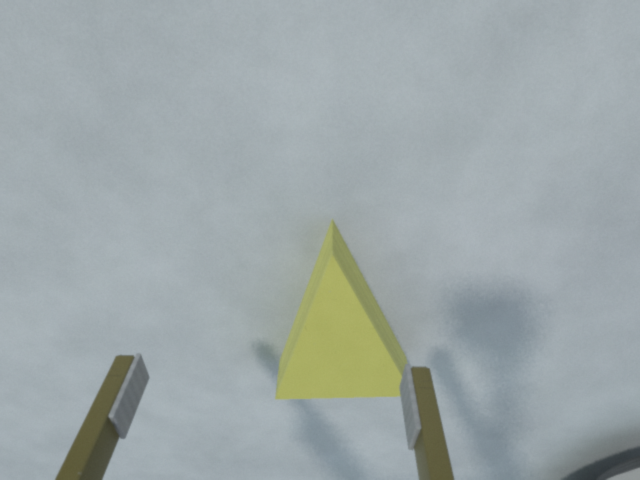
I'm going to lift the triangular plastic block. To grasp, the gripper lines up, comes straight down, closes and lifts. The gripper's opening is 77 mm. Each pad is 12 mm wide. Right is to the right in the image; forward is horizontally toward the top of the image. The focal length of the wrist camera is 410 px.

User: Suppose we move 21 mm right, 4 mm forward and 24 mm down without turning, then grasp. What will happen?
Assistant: A finger catches its edge, and pushes it aside.

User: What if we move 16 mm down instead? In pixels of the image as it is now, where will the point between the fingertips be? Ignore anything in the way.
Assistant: [279, 329]

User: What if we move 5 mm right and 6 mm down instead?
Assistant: [291, 354]

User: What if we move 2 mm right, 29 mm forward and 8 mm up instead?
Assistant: [270, 327]

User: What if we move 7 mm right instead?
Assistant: [296, 370]
